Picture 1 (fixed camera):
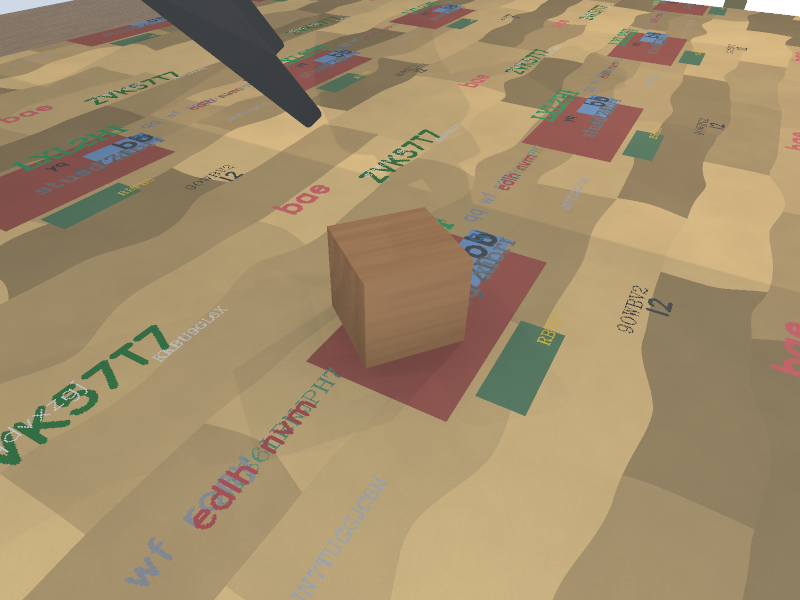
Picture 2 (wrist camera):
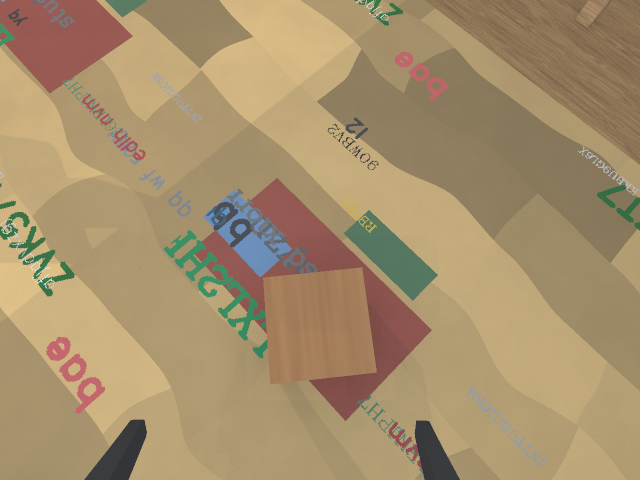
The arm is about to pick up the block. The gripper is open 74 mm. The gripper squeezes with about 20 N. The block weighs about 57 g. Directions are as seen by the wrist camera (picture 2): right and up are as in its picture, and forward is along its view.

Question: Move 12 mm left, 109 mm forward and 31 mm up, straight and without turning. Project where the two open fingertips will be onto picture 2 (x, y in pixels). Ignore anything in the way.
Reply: (205, 278) and (346, 279)

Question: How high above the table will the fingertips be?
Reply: 15 mm

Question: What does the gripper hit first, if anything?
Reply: The block

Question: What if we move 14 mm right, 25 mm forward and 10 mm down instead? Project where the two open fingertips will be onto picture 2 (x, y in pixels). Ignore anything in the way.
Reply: (219, 422) and (441, 422)

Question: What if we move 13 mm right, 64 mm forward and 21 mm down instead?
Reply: (237, 409) and (411, 410)
